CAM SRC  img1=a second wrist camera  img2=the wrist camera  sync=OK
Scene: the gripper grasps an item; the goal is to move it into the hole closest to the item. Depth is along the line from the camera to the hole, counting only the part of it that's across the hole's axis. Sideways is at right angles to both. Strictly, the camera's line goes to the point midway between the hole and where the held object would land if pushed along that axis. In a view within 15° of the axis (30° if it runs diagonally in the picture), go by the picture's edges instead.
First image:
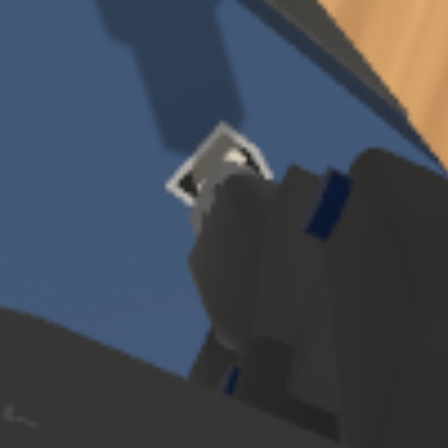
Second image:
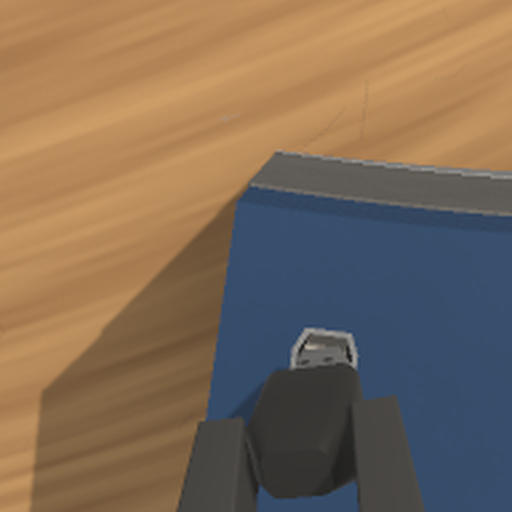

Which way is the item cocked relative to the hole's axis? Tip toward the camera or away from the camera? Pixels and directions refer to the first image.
away

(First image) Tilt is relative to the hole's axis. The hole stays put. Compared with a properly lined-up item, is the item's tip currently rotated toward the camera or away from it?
The tip is rotated 5° away from the camera.

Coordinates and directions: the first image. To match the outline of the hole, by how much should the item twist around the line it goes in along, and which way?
Clockwise, 18°.

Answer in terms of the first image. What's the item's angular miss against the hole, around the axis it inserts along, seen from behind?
18 degrees counterclockwise
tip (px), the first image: (230, 195)
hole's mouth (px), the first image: (223, 176)
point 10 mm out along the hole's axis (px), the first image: (241, 214)
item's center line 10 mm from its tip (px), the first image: (247, 228)
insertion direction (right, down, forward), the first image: [-0.18, -0.52, 0.83]
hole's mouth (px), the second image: (324, 358)
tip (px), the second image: (324, 368)
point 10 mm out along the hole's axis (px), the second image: (322, 378)
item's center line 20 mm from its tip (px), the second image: (310, 423)
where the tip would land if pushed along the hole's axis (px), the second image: (325, 358)
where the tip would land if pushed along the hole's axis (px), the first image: (221, 176)

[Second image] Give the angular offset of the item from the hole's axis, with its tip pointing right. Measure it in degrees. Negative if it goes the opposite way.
3

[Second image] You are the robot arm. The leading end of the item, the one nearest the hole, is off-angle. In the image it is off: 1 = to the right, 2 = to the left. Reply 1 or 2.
1
